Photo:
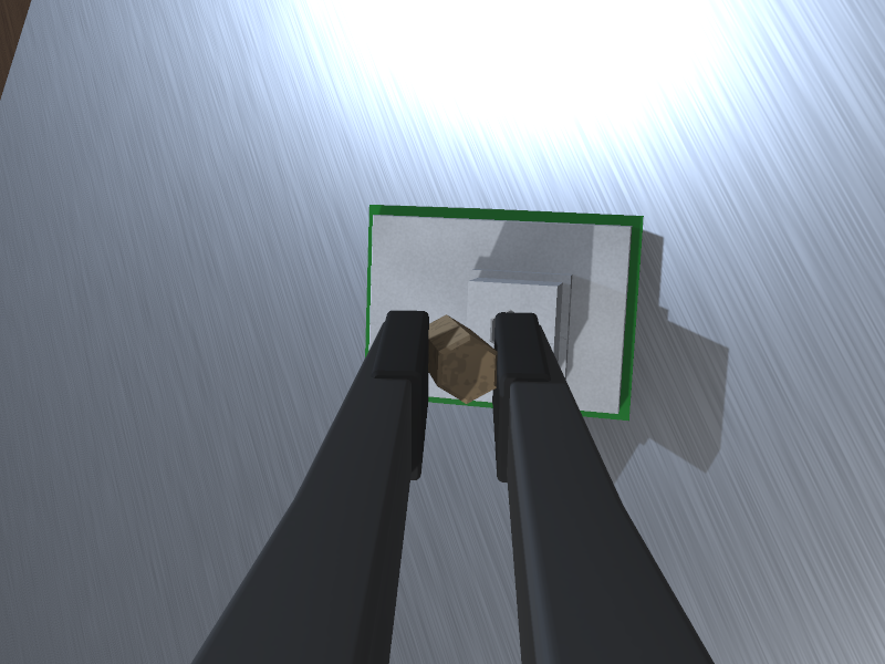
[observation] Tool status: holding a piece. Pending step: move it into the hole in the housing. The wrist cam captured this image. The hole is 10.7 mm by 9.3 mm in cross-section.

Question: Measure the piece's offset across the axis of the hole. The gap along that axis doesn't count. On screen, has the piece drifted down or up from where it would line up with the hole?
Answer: Up
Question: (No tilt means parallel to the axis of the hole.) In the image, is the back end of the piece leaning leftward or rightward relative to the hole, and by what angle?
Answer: Rightward, 21°
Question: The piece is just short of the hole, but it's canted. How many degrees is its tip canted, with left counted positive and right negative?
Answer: +21°
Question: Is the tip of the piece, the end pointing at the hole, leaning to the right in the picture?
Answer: No
